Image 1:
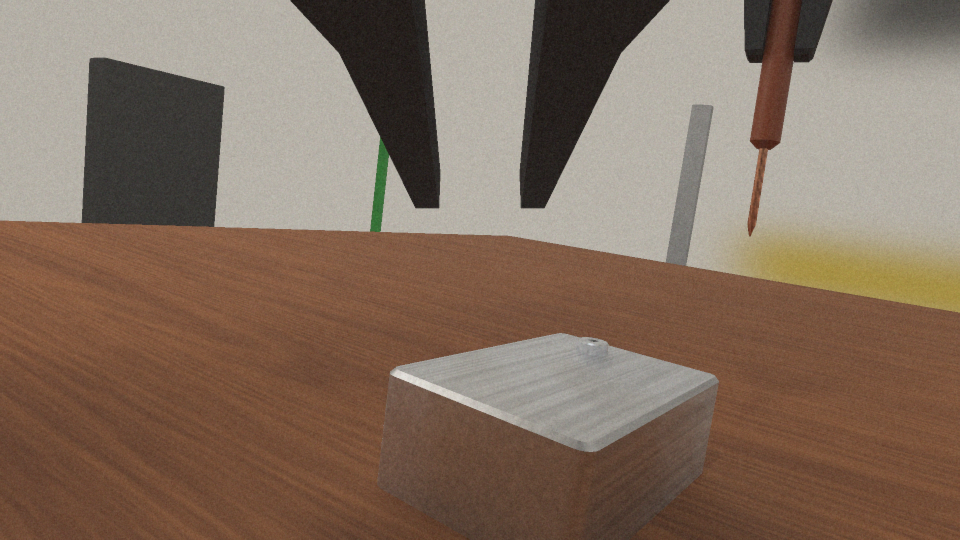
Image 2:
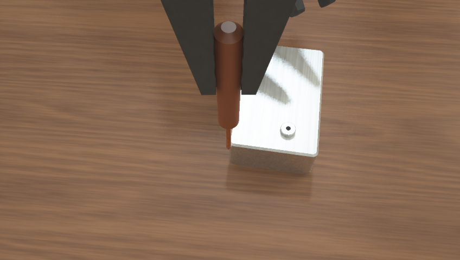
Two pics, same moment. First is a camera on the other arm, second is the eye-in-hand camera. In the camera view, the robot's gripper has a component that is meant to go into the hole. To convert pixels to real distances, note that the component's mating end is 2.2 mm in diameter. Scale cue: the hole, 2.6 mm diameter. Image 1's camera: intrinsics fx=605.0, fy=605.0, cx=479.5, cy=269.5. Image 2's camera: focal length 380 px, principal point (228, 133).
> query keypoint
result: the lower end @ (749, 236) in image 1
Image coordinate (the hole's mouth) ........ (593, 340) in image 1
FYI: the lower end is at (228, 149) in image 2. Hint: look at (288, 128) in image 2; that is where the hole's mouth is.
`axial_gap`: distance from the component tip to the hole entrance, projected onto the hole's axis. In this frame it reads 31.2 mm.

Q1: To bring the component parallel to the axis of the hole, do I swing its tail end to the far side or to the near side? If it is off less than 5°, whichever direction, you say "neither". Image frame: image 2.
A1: neither
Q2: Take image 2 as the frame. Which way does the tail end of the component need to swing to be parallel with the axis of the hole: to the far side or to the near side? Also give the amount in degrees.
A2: Far side, 1°
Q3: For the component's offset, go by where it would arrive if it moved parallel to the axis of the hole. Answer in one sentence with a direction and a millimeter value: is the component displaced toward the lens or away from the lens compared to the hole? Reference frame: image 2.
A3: It is displaced 31 mm toward the lens.
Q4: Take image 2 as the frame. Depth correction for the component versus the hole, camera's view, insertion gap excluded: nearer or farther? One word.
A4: farther
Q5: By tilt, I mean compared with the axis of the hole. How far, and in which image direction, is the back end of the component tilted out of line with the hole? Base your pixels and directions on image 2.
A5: 2° to the right
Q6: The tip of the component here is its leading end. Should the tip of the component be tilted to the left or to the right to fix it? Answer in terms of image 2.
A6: The tip should be tilted to the right.
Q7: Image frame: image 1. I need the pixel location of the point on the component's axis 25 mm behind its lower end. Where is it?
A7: (764, 141)
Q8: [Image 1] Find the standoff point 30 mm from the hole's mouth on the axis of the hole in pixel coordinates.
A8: (611, 224)
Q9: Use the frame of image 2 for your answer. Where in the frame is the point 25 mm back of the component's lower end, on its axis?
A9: (228, 119)
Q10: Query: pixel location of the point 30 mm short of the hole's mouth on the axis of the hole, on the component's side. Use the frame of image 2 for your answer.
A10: (296, 95)
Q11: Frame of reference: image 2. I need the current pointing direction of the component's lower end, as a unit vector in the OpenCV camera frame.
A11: [0.00, 0.45, 0.89]
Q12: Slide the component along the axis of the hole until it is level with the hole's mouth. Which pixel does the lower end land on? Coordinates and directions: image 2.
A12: (230, 177)
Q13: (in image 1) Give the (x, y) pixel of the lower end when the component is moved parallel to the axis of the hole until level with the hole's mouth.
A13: (728, 350)
